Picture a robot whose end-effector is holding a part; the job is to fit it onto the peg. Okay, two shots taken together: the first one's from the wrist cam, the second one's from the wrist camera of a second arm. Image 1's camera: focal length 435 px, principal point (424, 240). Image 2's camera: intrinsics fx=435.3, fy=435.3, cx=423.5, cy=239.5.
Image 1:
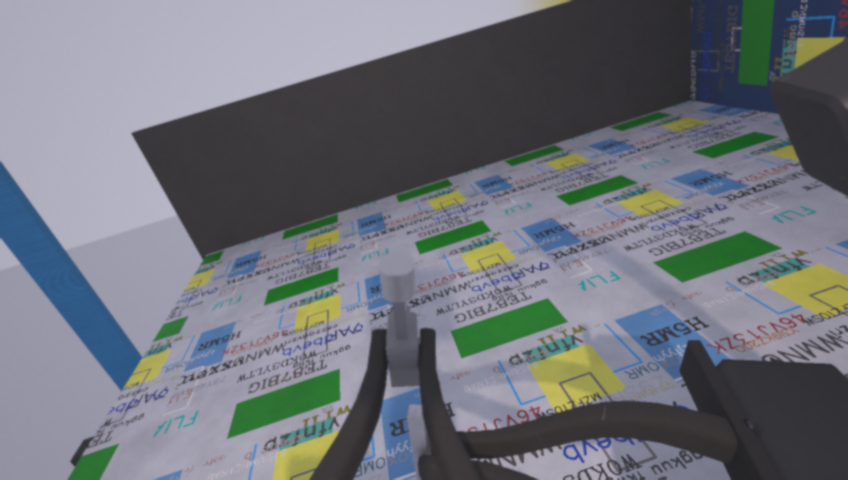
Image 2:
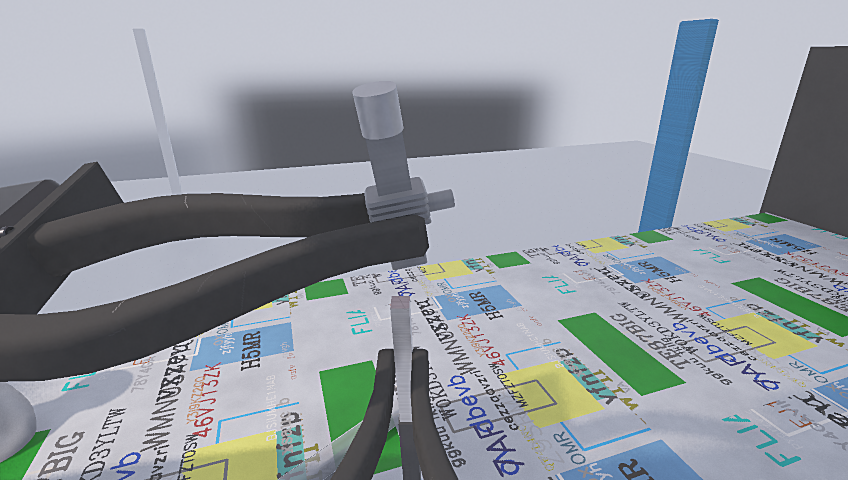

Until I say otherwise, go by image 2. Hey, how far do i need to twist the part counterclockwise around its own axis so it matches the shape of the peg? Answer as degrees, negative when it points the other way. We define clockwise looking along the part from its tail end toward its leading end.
-10.2
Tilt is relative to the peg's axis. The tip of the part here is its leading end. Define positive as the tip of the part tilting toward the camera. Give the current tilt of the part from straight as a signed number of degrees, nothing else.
-4.0
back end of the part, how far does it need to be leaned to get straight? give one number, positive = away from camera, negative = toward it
+4.0°
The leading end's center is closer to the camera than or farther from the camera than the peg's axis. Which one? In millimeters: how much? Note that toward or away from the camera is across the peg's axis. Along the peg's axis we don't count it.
2 mm farther
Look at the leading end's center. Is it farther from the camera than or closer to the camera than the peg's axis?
Farther
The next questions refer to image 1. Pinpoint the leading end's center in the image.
(405, 374)
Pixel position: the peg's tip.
(416, 411)
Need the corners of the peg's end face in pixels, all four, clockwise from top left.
(409, 404), (425, 405), (422, 418), (406, 417)
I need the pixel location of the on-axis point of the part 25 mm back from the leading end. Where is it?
(401, 327)
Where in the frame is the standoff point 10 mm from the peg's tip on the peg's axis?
(413, 393)
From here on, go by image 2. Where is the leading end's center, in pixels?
(407, 256)
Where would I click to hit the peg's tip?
(400, 301)
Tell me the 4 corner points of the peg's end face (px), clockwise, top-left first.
(391, 295), (410, 295), (409, 308), (390, 308)
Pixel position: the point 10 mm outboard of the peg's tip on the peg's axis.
(398, 277)
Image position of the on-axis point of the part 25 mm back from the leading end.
(394, 187)
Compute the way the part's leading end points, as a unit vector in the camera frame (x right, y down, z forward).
[0.13, 0.79, 0.60]
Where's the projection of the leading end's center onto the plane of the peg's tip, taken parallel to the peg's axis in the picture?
(410, 296)
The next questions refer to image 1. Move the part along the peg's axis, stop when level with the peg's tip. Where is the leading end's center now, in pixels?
(410, 404)
